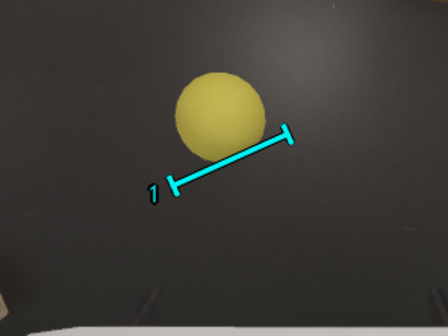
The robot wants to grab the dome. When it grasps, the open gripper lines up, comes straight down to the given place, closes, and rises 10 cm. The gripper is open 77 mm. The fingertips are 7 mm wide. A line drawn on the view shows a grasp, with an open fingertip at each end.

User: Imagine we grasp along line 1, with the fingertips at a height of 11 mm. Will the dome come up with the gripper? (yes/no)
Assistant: no
